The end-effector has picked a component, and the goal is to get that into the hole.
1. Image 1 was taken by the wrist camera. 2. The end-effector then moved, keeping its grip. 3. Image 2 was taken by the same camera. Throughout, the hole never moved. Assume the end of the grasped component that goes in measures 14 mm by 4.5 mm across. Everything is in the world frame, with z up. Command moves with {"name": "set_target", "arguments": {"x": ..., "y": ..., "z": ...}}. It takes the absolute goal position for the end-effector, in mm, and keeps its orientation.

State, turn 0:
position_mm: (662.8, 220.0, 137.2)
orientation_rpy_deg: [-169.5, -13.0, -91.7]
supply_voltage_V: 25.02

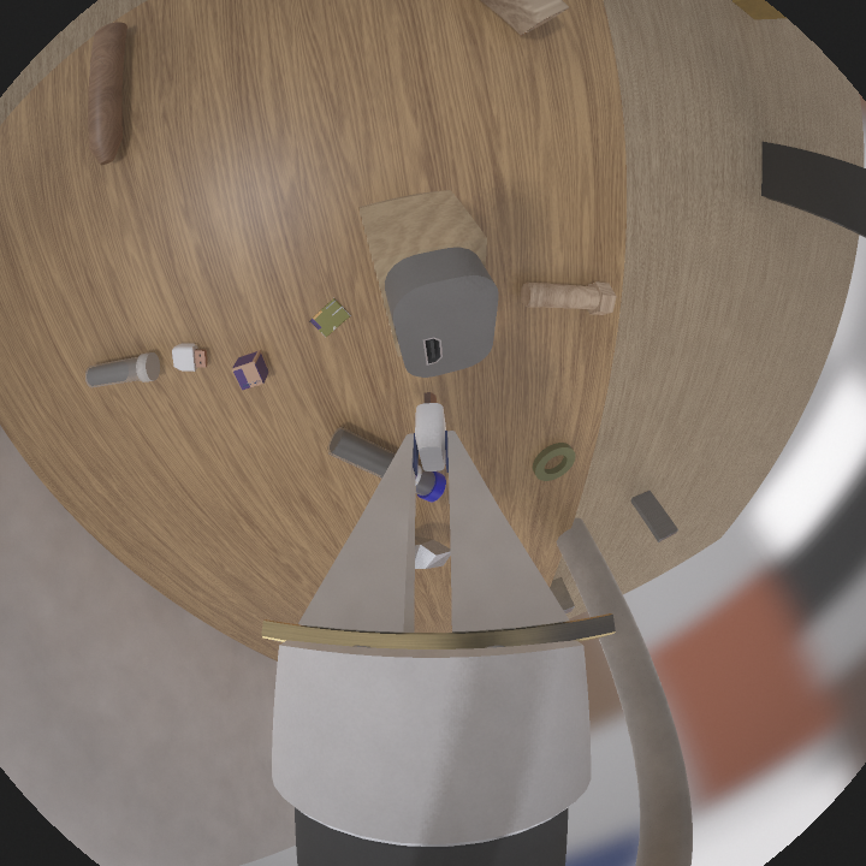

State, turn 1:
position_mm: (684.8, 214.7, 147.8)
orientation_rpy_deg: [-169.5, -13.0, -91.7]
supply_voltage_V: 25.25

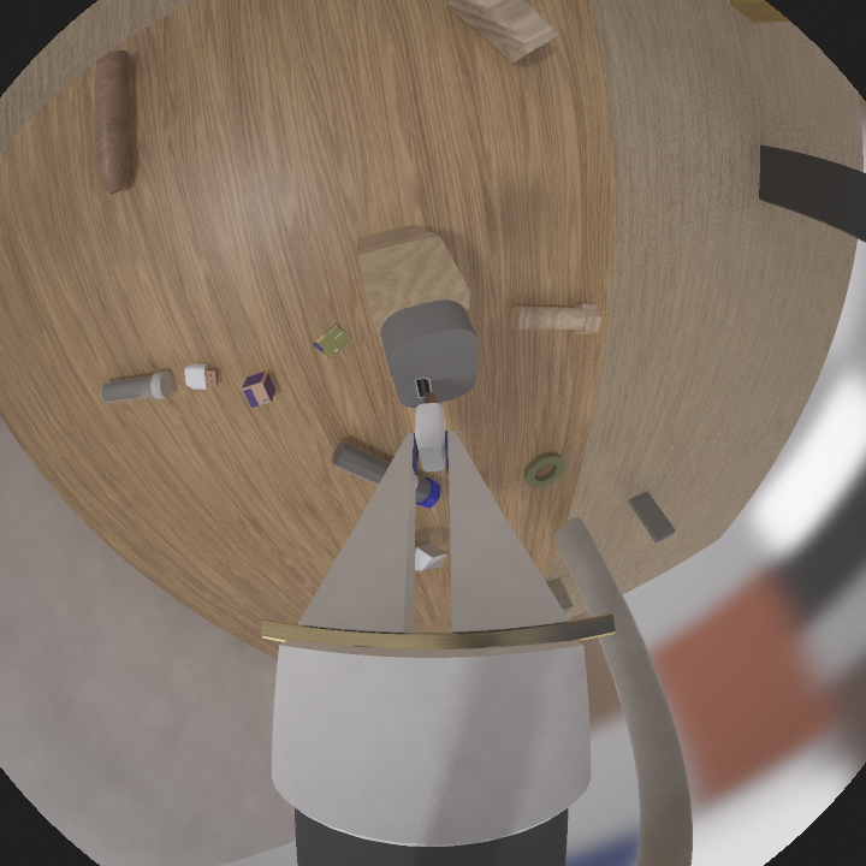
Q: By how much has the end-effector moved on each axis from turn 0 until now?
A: (22.0, -5.3, 10.6)
